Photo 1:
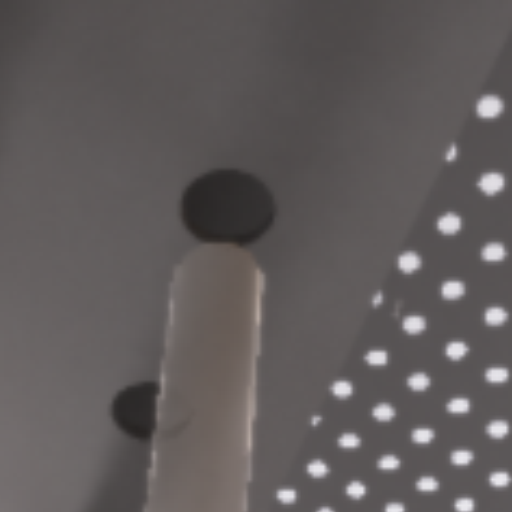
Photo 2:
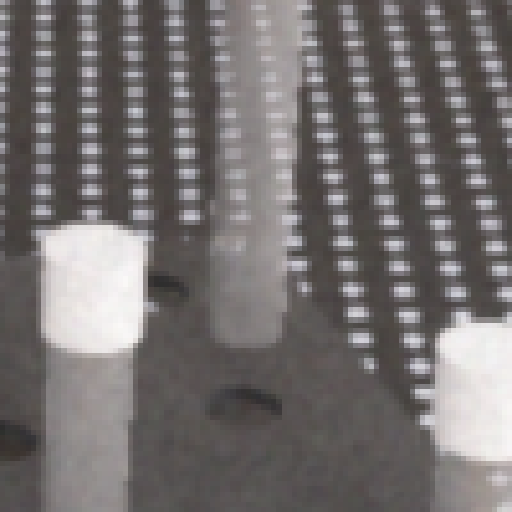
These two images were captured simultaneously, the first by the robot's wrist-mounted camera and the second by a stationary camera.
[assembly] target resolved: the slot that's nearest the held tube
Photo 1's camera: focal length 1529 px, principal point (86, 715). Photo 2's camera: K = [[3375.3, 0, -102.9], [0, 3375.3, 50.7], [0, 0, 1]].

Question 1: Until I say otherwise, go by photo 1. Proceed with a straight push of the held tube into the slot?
Yes. It's lined up and straight, so guide it straight in.
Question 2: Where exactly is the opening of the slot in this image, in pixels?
(227, 209)
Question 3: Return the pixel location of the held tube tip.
(218, 274)
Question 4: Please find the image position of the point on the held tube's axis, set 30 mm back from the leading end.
(199, 479)
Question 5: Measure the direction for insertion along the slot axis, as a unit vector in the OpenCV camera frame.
[0.11, -0.83, 0.55]
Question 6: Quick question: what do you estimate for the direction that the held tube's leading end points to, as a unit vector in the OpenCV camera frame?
[0.11, -0.83, 0.55]
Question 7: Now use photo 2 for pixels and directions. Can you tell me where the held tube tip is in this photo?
(243, 333)
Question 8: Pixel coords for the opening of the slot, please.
(241, 406)
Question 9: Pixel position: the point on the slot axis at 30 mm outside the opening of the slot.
(253, 200)
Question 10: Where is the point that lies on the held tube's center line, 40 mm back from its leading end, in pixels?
(261, 48)
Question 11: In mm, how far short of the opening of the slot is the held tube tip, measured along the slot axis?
11 mm
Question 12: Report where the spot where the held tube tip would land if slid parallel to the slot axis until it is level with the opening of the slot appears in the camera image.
(239, 407)
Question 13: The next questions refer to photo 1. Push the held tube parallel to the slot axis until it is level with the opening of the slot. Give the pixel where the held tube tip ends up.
(224, 209)
